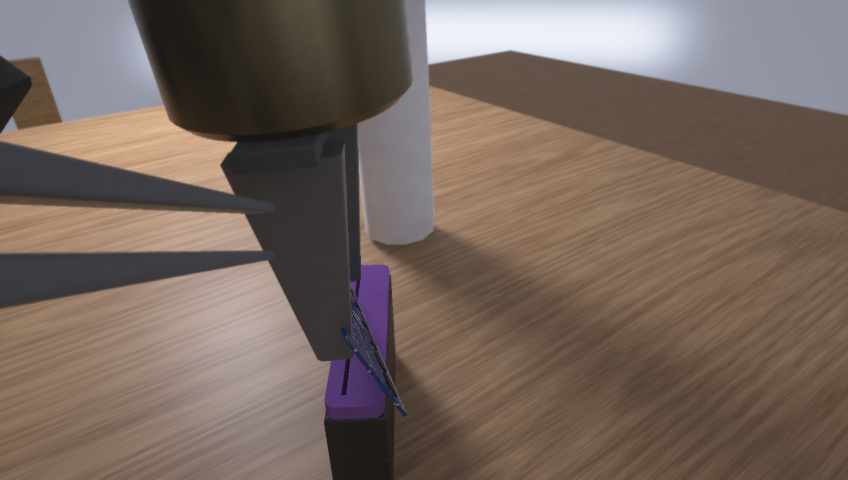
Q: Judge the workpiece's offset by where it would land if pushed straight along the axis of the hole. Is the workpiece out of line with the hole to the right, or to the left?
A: right

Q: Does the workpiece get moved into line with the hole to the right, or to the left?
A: left

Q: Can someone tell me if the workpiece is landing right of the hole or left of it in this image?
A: It's landing right of it.

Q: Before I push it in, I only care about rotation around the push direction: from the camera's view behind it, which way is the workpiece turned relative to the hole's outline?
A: Counterclockwise

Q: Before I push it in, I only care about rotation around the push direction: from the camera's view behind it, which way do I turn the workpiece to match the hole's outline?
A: Clockwise

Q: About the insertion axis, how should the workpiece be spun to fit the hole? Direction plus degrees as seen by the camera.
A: CW 17.8°

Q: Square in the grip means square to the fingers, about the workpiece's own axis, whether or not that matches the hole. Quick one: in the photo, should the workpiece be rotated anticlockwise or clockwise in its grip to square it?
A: It should be rotated clockwise in its grip.

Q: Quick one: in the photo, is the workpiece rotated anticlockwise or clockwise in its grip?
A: It's rotated anticlockwise in its grip.

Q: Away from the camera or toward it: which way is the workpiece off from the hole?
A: toward

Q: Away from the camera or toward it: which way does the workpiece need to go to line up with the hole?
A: away

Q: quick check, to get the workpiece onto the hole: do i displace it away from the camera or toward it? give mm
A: away from the camera, 18.3 mm

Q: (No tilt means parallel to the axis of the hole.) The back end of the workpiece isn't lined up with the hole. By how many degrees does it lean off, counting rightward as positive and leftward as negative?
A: -21.4°

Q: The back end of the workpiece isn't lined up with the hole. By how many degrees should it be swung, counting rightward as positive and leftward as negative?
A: +21.4°

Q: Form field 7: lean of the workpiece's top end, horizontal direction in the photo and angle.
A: Left, 21.4°

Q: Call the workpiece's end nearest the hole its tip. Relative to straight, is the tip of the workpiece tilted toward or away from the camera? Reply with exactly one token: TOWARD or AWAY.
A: AWAY

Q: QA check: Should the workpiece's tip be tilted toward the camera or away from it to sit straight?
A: The tip should be tilted 10.0° toward the camera.
